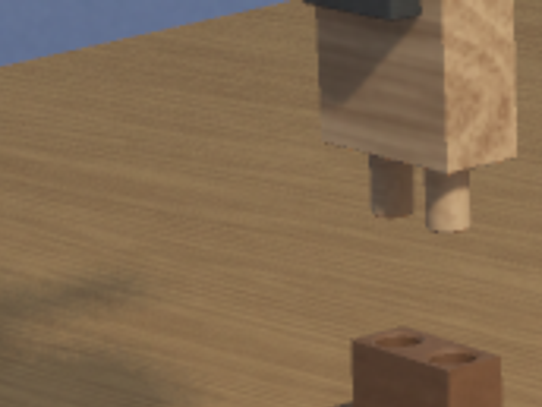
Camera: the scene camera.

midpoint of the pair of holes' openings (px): (425, 347)
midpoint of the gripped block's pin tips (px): (420, 221)
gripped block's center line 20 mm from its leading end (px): (416, 115)
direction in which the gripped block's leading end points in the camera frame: [0.03, 0.92, 0.39]
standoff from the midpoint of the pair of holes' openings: 24.4 mm
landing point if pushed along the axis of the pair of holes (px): (425, 347)
